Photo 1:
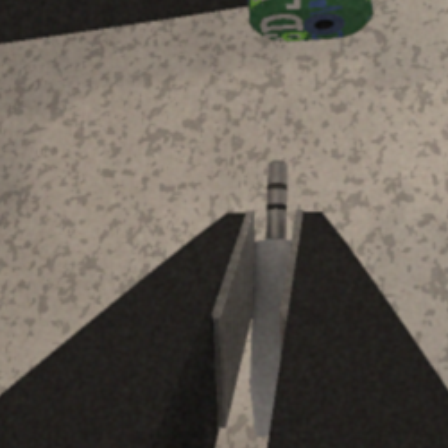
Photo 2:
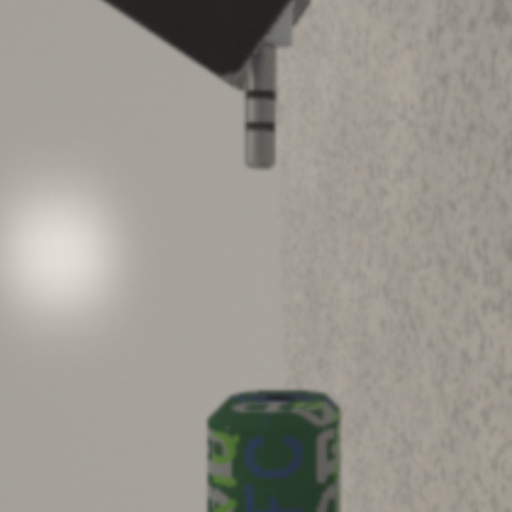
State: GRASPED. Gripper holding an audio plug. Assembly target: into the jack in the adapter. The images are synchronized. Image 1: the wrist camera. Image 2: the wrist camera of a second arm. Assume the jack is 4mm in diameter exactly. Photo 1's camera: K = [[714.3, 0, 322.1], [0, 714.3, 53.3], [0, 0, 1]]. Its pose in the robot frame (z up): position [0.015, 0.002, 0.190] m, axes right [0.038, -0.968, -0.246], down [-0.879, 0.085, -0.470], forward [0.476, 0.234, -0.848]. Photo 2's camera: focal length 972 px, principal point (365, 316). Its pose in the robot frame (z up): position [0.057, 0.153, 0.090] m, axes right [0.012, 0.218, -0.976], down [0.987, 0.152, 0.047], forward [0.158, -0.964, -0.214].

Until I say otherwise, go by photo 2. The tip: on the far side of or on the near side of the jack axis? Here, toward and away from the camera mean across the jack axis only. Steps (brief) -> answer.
Photo 2: tip at (259, 168), jack at (279, 398)
Photo 1: tip at (277, 162), jack at (324, 24)
Let g be the gap along the axis, d the offset away from photo 2's camera, and s the offset to the right in photo 2
s ≈ -2.2 mm
In photo 2 it looks 26.2 mm out along the axis: 0.99 g + 0.13 d = 26.2
In photo 1 it looks -10.0 mm across the axis (right is positive): 1.0 d + 0.08 s = -10.0
Solving: g = 27.8 mm, d = -9.8 mm
=> near side
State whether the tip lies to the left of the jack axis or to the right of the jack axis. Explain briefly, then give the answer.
Tip at (259, 168), jack at (279, 398)
Gap along the axis ≈ 27.8 mm
Pushed straight in, it lands at (261, 409)
Its miss has a component of 18.3 px left
Scale that way ≈ 8.28 px/mm
Offset = 18.3 / 8.28 = 2.2 mm
=> left
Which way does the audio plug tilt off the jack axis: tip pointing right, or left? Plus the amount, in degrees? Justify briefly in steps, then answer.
Tip at (259, 168)
10 mm back along its center line: (261, 79)
If it were straight, that would be at (259, 80)
The difference has a component of 1.8 px right
At about 8.84 px/mm, that's 1.8 / 8.84 = 0.2 mm
Its rear end leans asin(0.2 / 10) = 1° that way, so its tip points left
=> 1° left
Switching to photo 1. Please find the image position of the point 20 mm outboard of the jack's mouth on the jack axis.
(331, 119)
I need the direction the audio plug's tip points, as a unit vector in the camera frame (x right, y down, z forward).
[0.00, -0.90, 0.44]
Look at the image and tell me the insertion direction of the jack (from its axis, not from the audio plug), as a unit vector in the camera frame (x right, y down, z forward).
[-0.07, -0.88, 0.47]
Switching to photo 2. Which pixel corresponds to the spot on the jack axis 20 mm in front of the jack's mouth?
(278, 239)
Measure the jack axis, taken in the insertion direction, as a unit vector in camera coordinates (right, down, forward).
[0.00, 1.00, 0.05]
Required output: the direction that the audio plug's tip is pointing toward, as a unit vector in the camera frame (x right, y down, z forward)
[-0.03, 0.99, 0.12]
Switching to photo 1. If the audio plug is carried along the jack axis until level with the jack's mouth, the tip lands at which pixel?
(272, 24)
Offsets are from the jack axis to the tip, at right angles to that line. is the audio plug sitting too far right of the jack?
no
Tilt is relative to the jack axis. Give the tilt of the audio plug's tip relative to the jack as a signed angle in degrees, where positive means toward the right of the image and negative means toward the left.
+4°
